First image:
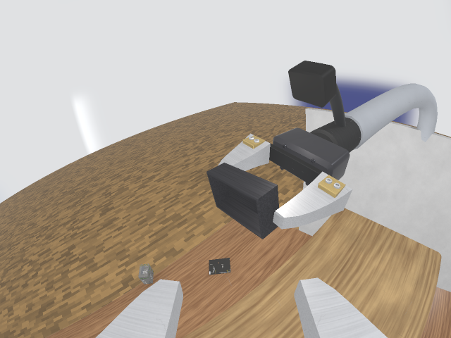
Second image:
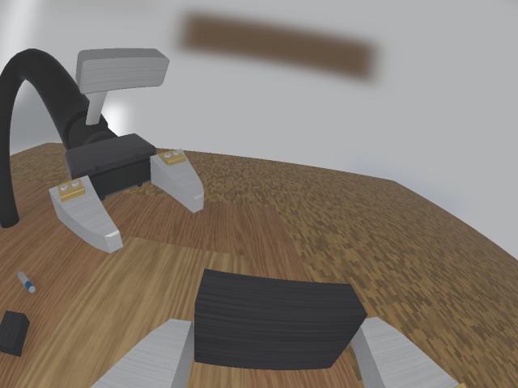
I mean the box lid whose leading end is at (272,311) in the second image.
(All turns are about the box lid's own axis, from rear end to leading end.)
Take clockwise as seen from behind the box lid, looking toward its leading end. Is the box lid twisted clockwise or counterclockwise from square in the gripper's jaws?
Clockwise
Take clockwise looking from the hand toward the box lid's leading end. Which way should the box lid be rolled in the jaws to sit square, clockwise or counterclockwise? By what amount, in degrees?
Counterclockwise, 11 deg
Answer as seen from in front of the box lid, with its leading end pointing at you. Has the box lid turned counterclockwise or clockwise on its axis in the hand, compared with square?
Counterclockwise
